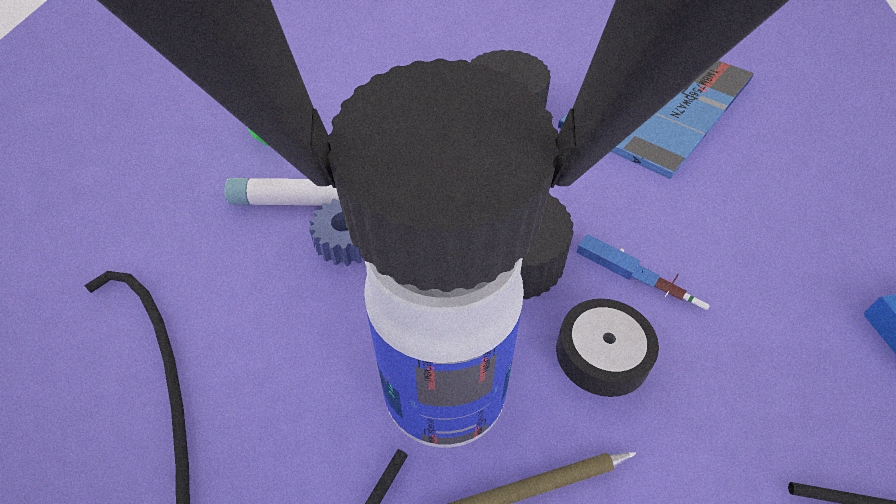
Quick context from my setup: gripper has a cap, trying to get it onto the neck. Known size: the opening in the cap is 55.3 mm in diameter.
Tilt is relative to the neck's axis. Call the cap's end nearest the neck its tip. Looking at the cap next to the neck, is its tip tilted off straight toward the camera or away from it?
Its tip is tilted off away from the camera.

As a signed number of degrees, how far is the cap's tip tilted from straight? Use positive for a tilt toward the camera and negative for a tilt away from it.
-7.5°

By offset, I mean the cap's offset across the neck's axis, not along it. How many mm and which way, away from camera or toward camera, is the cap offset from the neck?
3.3 mm toward the camera.

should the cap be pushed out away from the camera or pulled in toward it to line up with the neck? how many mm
pushed out away from the camera, 3.3 mm
